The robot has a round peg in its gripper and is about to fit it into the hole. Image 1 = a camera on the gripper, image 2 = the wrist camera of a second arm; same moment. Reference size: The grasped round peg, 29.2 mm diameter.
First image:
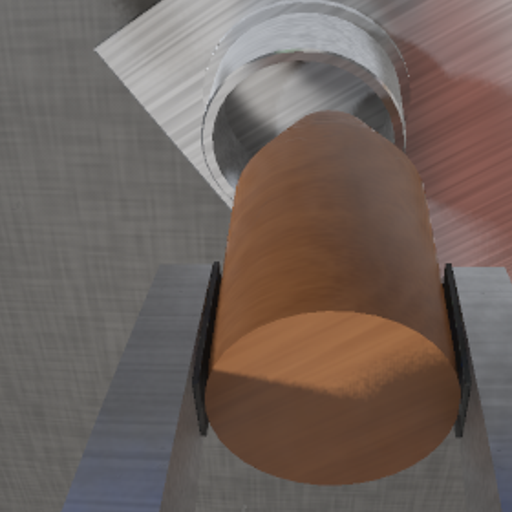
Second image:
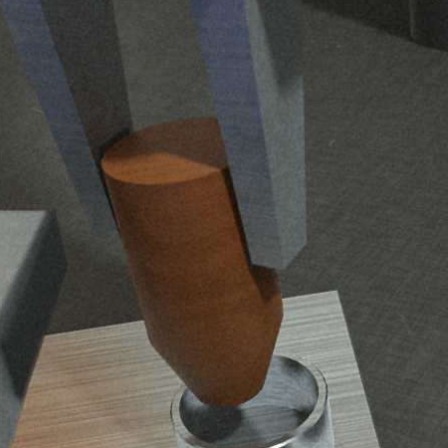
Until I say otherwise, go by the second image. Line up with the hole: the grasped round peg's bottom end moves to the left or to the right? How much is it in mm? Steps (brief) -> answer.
Tip at [229, 383], hole at [249, 397]
Gap along the axis ≈ 2.9 mm
Pushed straight in, it lands at [231, 393]
Its miss has a component of 16.3 px to the left
Scale that way ≈ 4.49 px/mm
Offset = 16.3 / 4.49 = 3.6 mm
Answer: right, 3.6 mm
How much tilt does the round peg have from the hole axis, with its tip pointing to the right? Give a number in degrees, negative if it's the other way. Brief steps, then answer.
Tip at [229, 383]
50 mm back along its center line: [186, 184]
If it were straight, that would be at [190, 184]
The difference has a component of 4.3 px to the left
At about 5.2 px/mm, that's 4.3 / 5.2 = 0.8 mm
Its back end leans asin(0.8 / 50) = 1° that way, so its tip points to the right
Answer: 1
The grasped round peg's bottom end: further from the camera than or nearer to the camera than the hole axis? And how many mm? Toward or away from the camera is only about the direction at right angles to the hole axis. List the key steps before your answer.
The second image: tip at [229, 383], hole at [249, 397]
The first image: tip at [329, 152], hole at [303, 143]
Let g be the gap along the axis, d the offset away from the second image's camera, and s the offset to the right in the second image
s ≈ -3.6 mm
In the second image it looks 3.9 mm out along the axis: 0.77 g + 0.64 d + 0.01 s = 3.9
In the first image it looks 4.5 mm across the axis (right is positive): 0.66 d - 0.75 s = 4.5
Solving: g = 2.8 mm, d = 2.7 mm
Answer: further, 2.7 mm
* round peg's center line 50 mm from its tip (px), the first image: [332, 360]
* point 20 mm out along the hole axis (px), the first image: [298, 208]
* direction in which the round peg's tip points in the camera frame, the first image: [-0.02, -0.65, 0.76]
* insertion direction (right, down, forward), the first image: [-0.01, -0.66, 0.75]
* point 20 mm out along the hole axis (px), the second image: [235, 325]
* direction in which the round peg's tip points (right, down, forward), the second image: [0.11, 0.84, 0.52]
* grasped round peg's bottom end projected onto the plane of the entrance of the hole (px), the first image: [329, 143]
